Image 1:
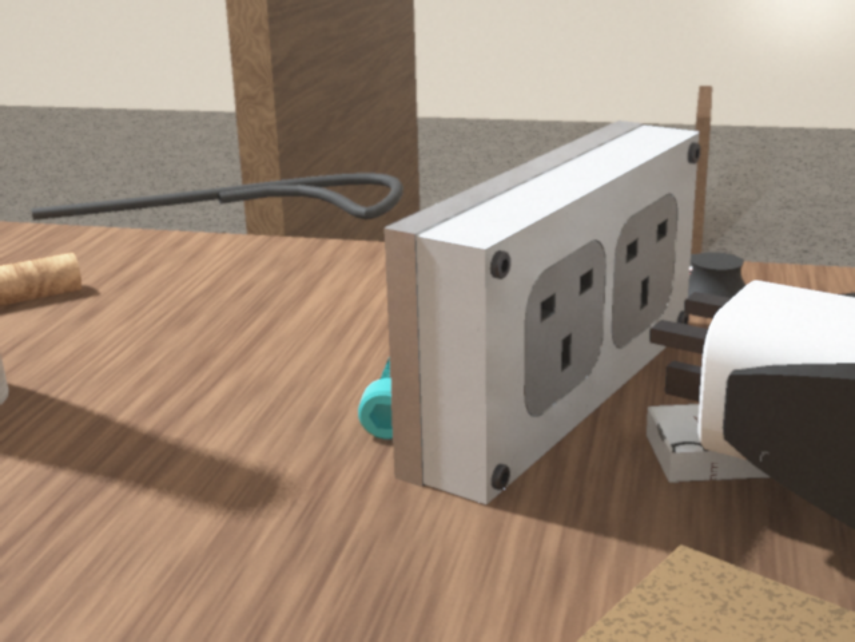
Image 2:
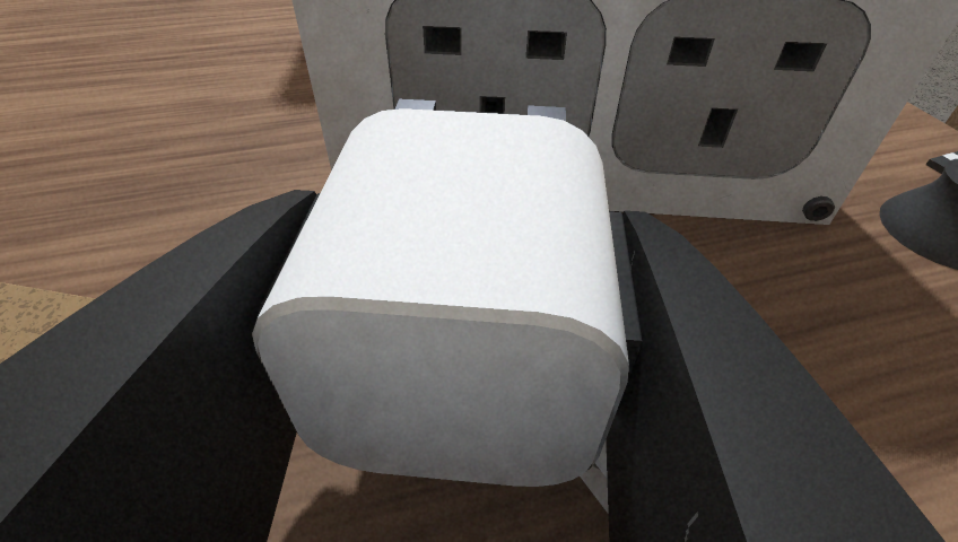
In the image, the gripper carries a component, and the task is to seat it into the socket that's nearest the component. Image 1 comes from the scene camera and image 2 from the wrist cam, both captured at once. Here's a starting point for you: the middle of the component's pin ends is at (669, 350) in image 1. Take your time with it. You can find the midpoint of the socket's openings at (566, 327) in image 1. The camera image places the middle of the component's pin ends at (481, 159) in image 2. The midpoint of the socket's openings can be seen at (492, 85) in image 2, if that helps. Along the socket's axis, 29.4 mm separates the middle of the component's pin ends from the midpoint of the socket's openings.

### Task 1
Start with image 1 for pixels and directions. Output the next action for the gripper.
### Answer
It's lined up and straight, so push it straight in.
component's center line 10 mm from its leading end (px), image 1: (706, 358)
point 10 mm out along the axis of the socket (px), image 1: (600, 334)
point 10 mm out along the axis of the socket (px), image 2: (489, 107)
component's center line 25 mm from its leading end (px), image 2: (466, 251)
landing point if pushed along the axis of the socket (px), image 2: (492, 86)
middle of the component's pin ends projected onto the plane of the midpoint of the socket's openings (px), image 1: (567, 327)
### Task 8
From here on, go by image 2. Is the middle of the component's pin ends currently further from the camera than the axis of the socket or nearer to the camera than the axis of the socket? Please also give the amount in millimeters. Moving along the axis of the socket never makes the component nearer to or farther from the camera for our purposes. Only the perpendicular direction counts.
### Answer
0.1 mm further
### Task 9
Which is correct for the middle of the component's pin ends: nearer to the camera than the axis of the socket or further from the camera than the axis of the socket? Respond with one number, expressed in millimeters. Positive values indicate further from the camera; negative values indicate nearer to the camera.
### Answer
0.1
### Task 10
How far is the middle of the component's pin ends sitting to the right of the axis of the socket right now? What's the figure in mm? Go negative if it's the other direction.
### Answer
0.0
